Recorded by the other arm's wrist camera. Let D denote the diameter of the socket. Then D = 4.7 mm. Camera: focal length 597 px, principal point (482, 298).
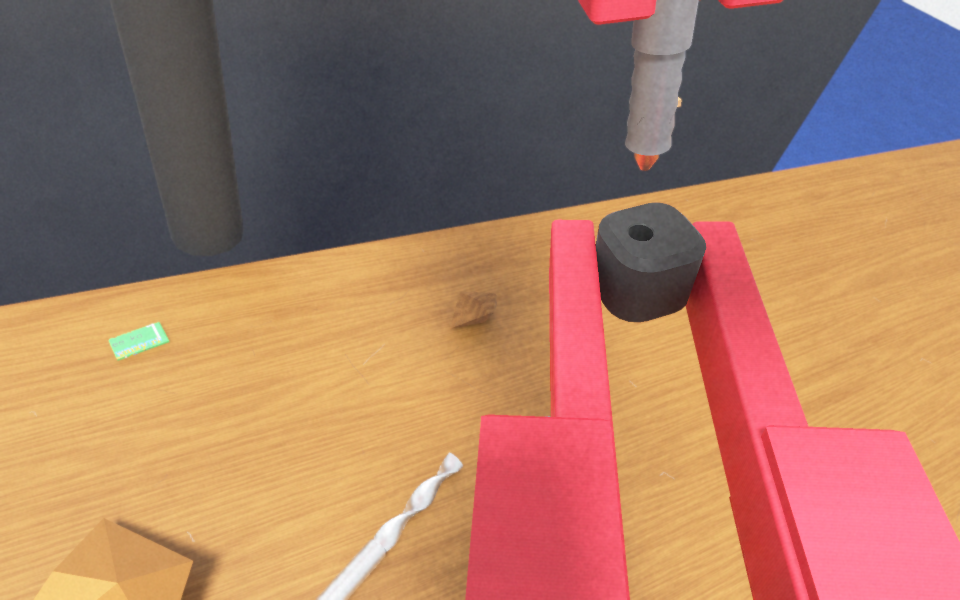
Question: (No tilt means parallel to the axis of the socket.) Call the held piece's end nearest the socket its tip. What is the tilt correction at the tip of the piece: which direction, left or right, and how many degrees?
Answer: Left, 4°

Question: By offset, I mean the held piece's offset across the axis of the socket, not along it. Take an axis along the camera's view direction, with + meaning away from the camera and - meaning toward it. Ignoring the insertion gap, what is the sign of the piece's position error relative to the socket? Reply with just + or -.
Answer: +

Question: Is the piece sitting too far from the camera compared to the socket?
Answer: Yes

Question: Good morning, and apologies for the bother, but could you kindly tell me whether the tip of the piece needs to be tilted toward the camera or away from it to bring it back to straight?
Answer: Away

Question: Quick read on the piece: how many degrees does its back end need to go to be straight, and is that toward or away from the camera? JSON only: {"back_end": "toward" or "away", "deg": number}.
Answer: {"back_end": "toward", "deg": 2}
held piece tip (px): (644, 168)
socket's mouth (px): (640, 232)
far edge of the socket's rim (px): (642, 224)
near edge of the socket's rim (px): (639, 239)
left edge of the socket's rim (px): (628, 229)
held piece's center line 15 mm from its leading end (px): (655, 88)
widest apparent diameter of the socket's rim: 25 px
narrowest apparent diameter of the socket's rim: 16 px
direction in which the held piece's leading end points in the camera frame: [0.08, 0.71, 0.70]
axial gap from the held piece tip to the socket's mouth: 0.0120 m
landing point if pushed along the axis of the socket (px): (633, 219)
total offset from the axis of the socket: 0.0039 m
